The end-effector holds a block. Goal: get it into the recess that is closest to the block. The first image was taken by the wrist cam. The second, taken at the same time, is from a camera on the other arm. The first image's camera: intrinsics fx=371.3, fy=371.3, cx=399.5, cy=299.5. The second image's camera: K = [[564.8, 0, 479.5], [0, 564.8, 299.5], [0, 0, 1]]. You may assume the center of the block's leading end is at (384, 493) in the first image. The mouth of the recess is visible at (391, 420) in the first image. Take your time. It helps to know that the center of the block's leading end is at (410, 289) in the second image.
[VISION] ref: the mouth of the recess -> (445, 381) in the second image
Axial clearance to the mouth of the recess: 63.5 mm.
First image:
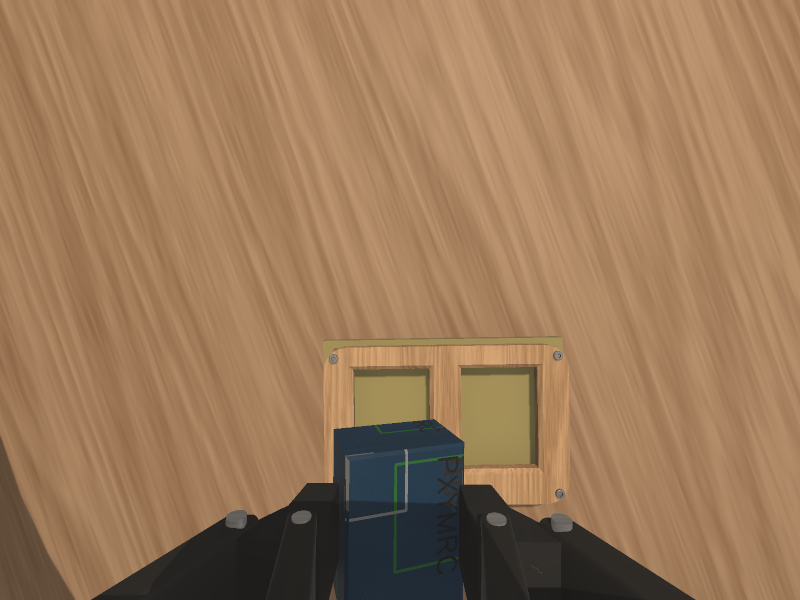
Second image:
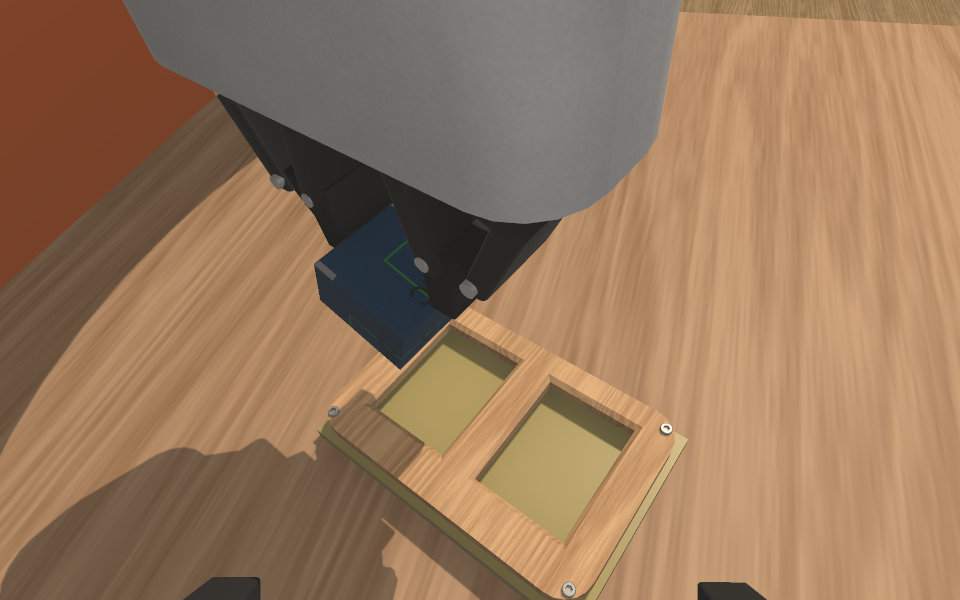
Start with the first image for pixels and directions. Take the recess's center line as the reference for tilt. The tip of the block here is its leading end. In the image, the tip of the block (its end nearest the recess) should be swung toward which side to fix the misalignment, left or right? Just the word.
right
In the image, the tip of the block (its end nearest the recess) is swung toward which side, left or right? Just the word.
left
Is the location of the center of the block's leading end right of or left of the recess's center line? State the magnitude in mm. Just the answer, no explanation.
0.5 mm left
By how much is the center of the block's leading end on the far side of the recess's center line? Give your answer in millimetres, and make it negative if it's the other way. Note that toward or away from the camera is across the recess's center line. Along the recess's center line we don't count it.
4.2
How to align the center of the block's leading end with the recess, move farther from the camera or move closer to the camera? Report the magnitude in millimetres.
4.2 mm closer
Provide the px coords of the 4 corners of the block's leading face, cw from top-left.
(336, 430), (430, 421), (429, 551), (334, 572)
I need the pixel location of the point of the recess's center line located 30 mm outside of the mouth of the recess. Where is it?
(390, 443)
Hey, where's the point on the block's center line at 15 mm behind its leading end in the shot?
(398, 518)
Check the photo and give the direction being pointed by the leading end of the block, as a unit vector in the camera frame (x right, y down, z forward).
[-0.31, 0.00, 0.95]
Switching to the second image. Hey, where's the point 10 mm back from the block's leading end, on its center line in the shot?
(412, 273)
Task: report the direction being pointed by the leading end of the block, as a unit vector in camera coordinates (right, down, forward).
[-0.16, 0.47, 0.87]
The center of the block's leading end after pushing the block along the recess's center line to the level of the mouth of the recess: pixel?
(437, 387)
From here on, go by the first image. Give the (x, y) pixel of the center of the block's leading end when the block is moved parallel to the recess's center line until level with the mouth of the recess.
(390, 428)
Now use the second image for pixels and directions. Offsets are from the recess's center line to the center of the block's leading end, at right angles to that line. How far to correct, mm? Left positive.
-3.8 mm
